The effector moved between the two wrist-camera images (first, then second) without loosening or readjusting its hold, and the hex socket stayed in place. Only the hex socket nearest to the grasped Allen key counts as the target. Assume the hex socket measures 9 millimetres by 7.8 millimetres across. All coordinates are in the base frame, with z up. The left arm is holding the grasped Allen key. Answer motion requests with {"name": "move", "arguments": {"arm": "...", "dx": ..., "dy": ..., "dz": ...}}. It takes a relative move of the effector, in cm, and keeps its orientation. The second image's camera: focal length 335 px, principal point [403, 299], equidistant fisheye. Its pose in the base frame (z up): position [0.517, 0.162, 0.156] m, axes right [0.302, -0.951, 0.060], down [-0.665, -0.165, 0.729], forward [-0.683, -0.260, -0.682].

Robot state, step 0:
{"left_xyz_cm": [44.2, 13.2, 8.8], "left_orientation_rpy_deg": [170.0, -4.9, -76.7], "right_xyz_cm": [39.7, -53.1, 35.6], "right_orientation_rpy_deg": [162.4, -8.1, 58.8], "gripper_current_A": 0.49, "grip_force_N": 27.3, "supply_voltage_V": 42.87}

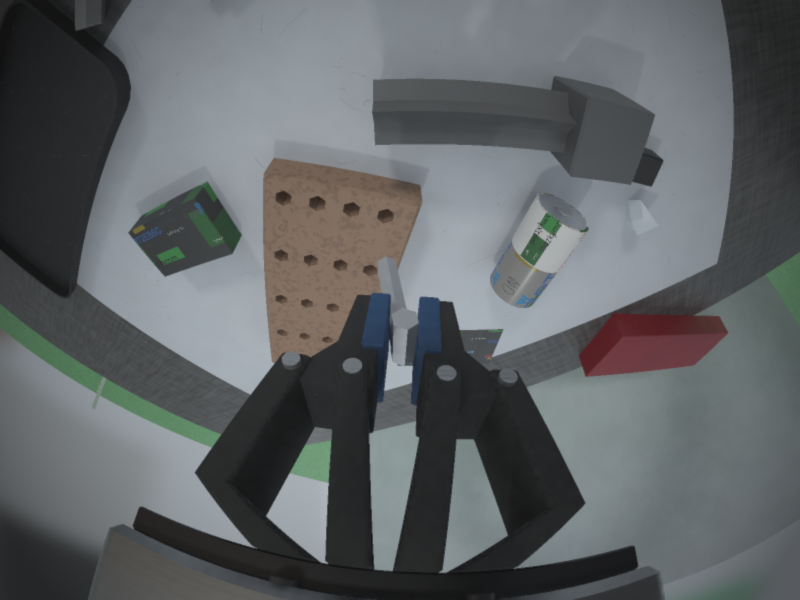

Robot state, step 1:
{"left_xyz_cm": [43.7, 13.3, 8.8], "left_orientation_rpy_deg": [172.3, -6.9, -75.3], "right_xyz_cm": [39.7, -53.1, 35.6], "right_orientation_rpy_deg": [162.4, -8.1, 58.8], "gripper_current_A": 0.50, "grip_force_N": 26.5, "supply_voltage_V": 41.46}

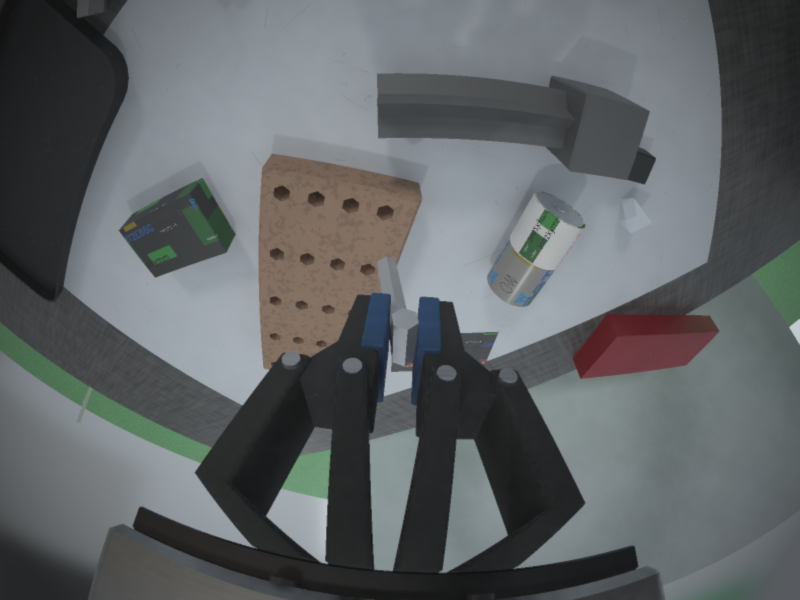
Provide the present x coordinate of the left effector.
43.7 cm
